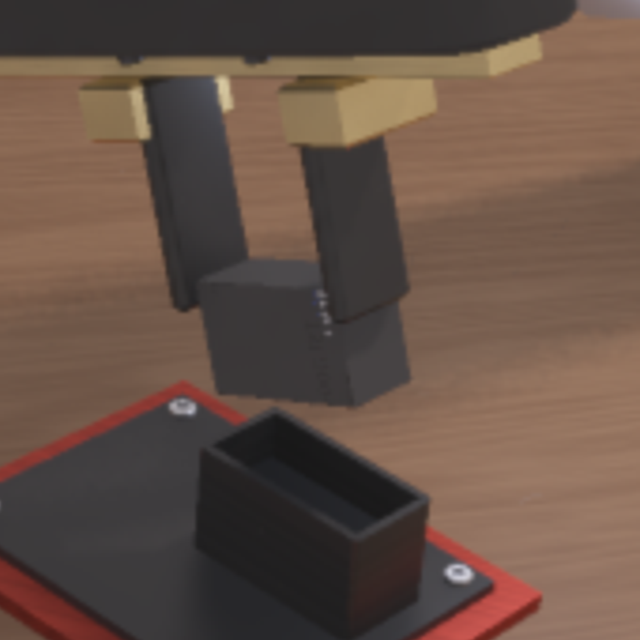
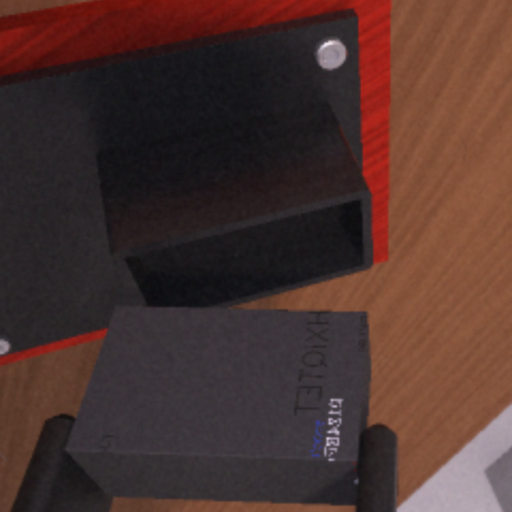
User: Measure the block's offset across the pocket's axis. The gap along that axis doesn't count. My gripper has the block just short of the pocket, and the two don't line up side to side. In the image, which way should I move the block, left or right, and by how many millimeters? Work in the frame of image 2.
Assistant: Right, 4.2 mm
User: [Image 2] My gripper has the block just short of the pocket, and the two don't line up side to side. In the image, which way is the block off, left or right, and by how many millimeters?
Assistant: Left, 4.2 mm
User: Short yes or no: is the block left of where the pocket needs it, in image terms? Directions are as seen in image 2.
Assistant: Yes
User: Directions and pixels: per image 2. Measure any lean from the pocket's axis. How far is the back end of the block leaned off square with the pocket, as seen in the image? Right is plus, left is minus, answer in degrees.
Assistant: -22°
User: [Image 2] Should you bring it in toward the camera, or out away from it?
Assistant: Out away from it
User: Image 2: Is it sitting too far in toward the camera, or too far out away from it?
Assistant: Too far in toward the camera
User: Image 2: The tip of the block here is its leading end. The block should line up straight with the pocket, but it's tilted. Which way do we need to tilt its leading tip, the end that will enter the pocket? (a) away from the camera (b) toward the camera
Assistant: b
